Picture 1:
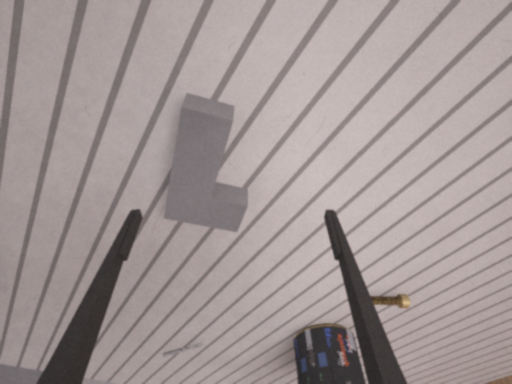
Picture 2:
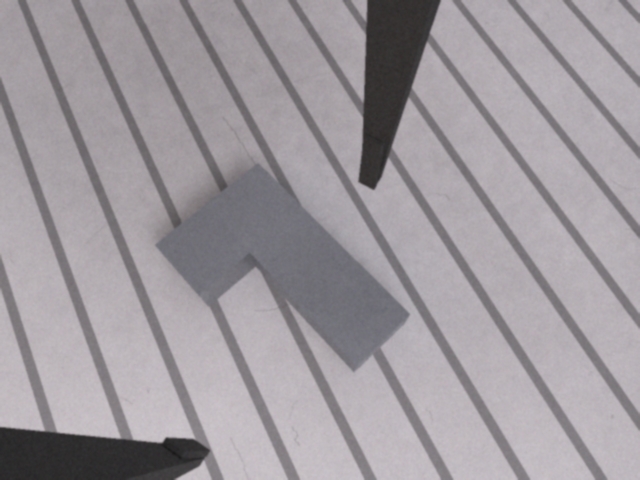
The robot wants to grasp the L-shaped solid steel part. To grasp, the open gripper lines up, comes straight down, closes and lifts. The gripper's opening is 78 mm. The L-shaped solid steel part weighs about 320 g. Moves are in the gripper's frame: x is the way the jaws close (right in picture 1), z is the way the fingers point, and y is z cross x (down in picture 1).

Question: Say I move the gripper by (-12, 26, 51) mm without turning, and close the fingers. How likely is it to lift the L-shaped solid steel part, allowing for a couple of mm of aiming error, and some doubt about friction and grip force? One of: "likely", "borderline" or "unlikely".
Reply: likely

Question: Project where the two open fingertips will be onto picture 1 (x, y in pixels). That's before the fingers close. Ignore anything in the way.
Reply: (153, 183) and (282, 183)

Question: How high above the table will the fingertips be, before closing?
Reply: 7 mm

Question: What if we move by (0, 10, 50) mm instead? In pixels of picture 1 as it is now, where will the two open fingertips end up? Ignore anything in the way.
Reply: (168, 162) and (305, 163)

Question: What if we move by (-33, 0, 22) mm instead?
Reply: (83, 180) and (247, 180)

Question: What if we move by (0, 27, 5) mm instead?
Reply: (156, 244) and (313, 244)

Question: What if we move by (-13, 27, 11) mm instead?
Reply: (134, 235) and (287, 234)
